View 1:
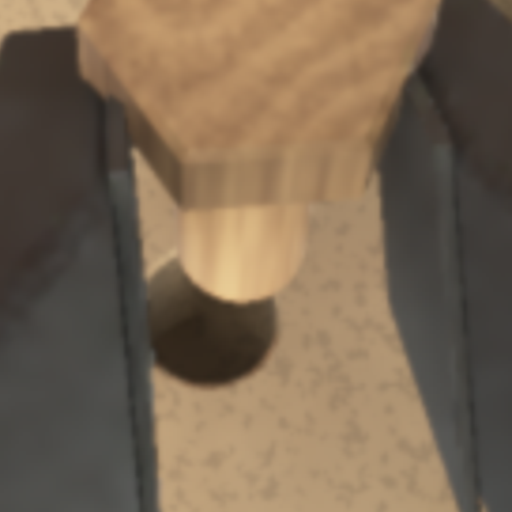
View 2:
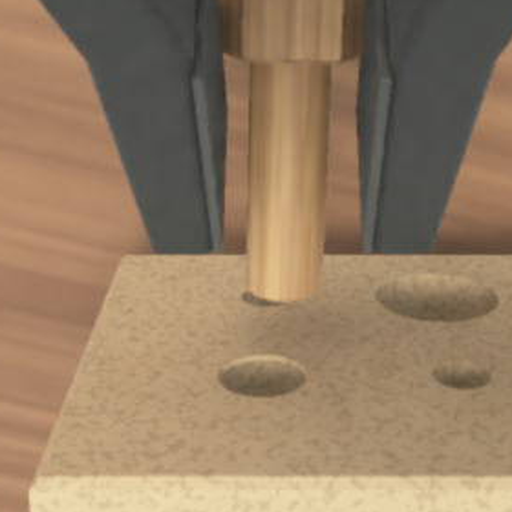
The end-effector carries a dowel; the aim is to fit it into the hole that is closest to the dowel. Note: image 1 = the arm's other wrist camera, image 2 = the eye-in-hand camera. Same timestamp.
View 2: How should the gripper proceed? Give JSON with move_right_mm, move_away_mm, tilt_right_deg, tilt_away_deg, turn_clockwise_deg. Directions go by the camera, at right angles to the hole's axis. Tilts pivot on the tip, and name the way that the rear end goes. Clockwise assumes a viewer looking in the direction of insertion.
{"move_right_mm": -2.3, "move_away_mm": -1.4, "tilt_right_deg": -2, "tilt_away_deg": 0, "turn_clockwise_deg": 0}
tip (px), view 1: (240, 238)
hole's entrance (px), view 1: (207, 314)
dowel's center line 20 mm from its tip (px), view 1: (251, 107)
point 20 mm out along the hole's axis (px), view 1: (203, 200)
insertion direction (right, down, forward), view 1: [0.07, 0.53, 0.85]
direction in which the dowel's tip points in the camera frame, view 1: [0.04, 0.53, 0.85]
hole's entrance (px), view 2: (262, 375)
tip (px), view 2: (284, 288)
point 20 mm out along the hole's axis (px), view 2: (261, 198)
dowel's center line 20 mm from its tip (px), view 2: (289, 104)
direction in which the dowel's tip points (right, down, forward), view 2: [-0.03, 0.95, 0.32]
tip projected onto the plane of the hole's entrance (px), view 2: (284, 369)
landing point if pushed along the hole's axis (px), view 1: (240, 290)
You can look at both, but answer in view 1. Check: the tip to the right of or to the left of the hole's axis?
right
